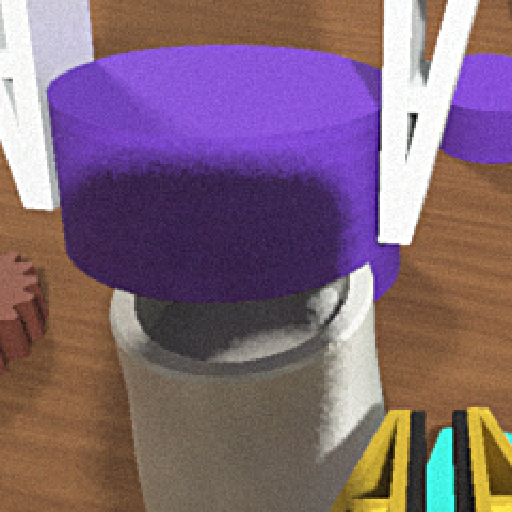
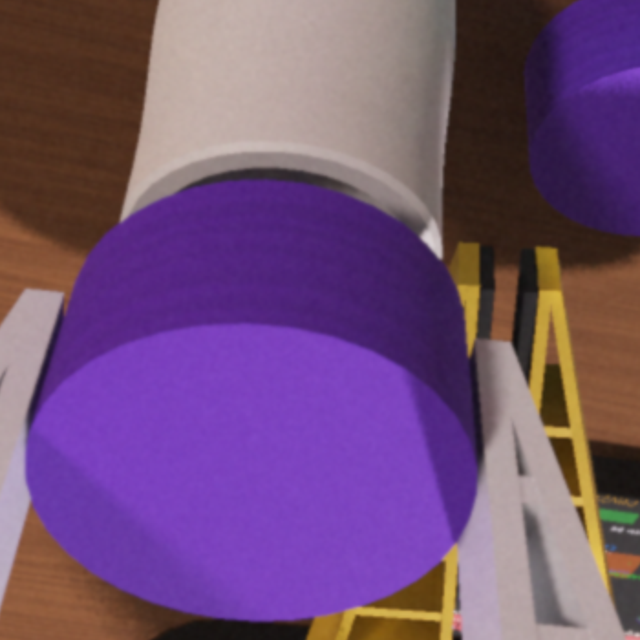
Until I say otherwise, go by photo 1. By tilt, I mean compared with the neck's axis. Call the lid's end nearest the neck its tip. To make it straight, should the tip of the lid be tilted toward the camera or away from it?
The tip should be tilted 10.8° away from the camera.
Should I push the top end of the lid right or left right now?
Left
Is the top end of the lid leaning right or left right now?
Right
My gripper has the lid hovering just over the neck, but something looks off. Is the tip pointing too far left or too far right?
Too far left.
